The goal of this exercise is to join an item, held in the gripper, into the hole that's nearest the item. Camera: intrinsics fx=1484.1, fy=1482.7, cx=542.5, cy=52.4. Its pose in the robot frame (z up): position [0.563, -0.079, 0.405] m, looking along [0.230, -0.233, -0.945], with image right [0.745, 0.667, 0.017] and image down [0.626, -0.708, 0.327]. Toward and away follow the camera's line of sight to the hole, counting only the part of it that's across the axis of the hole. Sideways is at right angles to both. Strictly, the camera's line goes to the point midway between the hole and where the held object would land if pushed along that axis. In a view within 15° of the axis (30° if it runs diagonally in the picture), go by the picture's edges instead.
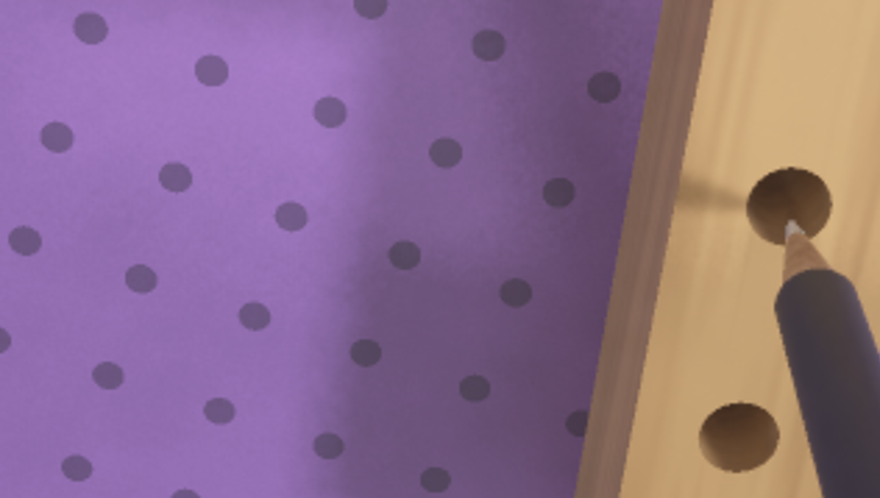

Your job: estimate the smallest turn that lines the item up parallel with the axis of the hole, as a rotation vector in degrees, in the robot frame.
[-3, 0, 0]
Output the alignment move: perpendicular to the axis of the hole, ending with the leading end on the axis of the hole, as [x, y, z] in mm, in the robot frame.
[-0.5, 0.9, 0.0]
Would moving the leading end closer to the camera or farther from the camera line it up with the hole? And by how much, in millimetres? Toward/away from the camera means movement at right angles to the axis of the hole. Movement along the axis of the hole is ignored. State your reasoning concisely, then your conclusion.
Leading end at [791, 223], hole at [789, 206]
Gap along the axis ≈ 3.0 mm
Pushed straight in, it lands at [787, 213]
Its miss has a component of 5.8 px farther from the camera
Scale that way ≈ 6.82 px/mm
Offset = 5.8 / 6.82 = 0.9 mm
=> 0.9 mm closer
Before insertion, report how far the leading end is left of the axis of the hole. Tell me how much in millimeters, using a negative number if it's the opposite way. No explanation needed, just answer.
+0.6
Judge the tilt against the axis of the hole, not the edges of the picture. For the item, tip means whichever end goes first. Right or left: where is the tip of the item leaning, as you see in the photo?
right
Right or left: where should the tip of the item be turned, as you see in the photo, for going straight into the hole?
left
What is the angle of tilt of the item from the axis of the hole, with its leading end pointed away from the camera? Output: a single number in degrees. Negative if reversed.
-2
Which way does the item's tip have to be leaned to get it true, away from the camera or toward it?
Away
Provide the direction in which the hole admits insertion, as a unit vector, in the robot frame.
[0.00, 0.00, -1.00]
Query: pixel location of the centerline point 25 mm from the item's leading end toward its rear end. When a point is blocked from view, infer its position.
[823, 327]
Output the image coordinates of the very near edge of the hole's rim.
[774, 170]
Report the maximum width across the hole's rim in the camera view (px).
87
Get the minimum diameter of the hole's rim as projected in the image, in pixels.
77
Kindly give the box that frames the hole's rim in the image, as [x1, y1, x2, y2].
[746, 167, 831, 245]
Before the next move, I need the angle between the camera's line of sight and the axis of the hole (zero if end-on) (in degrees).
27
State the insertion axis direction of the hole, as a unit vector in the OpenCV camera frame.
[-0.02, -0.33, 0.94]
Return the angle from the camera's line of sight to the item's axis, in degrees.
29
